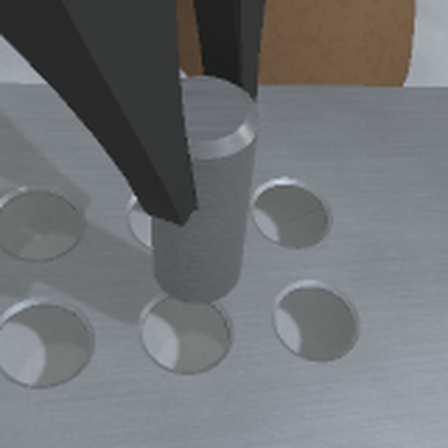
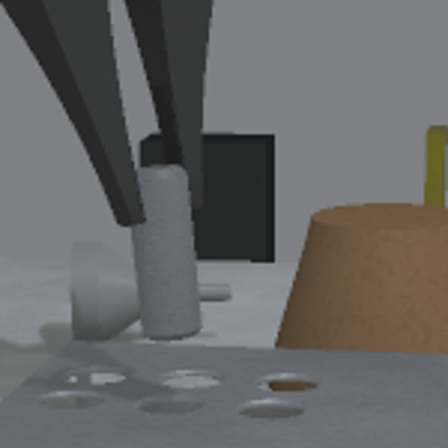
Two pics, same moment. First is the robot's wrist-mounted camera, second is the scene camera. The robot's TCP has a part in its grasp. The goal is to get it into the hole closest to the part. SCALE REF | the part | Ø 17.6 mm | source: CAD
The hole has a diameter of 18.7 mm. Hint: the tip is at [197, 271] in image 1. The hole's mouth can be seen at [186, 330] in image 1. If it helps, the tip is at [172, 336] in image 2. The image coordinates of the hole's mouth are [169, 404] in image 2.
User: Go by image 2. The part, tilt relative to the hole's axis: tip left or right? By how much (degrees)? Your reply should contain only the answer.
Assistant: right, 5 degrees

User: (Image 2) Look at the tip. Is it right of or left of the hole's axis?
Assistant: right

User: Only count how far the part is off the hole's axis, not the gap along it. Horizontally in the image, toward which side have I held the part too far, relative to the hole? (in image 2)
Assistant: The right.

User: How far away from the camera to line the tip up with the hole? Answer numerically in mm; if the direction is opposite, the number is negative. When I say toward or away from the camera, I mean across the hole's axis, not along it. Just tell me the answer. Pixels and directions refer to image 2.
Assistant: -3.3

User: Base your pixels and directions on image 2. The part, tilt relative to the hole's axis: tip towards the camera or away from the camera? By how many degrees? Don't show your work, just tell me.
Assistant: towards, 3 degrees

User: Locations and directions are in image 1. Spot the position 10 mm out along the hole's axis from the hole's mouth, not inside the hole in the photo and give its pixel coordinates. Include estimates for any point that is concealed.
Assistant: [191, 308]

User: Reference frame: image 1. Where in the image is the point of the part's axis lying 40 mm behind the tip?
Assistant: [202, 141]

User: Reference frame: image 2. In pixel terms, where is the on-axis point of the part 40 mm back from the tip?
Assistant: [158, 197]

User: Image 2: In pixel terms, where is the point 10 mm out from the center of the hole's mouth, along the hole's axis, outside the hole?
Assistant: [169, 371]

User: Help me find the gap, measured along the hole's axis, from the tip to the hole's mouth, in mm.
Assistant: 19.4 mm

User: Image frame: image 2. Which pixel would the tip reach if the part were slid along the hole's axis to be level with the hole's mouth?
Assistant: [173, 401]

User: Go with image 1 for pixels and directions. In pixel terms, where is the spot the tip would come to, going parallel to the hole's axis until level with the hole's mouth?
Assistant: [186, 315]

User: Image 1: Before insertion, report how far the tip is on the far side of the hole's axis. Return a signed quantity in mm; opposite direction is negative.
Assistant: +3.5

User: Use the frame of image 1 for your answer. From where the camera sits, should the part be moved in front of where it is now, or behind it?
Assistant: in front
